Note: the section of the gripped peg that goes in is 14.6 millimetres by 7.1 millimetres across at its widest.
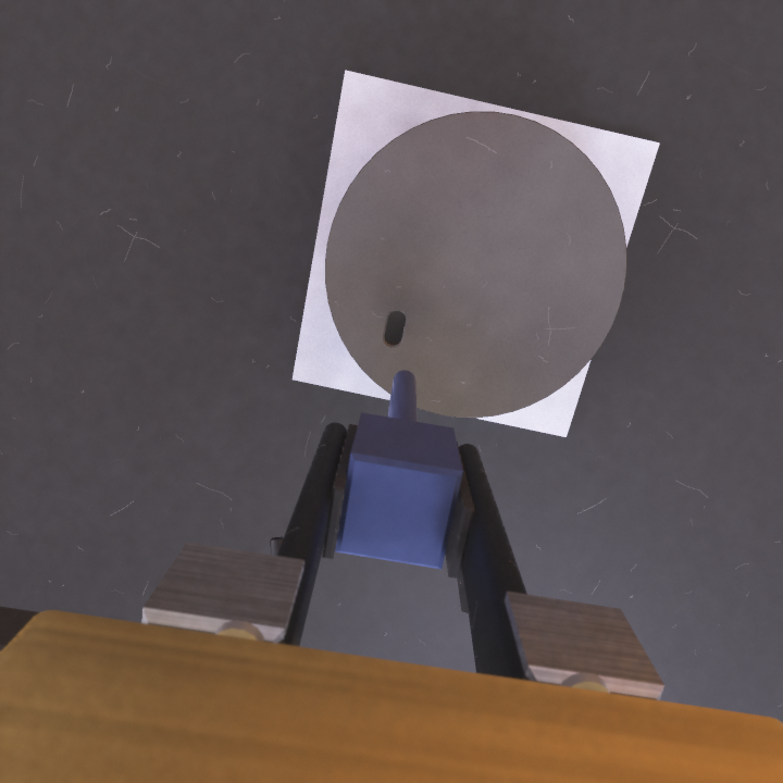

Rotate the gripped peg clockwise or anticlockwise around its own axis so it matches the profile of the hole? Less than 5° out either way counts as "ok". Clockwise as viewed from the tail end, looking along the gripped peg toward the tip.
ok
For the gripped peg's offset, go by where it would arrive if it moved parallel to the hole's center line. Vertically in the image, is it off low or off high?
Low
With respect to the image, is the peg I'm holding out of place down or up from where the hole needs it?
down
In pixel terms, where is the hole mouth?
(395, 328)
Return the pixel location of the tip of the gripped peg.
(402, 392)
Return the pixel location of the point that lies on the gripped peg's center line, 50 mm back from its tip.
(400, 450)
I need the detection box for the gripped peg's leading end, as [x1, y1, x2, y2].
[389, 370, 415, 413]
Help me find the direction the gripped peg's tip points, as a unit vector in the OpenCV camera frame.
[0.03, -0.27, 0.96]
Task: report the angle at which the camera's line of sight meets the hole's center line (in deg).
10°
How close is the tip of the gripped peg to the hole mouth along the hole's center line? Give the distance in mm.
Hard to tell when looking along the axis: roughly 62 to 88 mm. A look from the side would help.
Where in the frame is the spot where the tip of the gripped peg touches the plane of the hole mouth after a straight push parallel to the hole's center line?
(402, 348)
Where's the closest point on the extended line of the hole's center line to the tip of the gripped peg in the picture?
(391, 365)
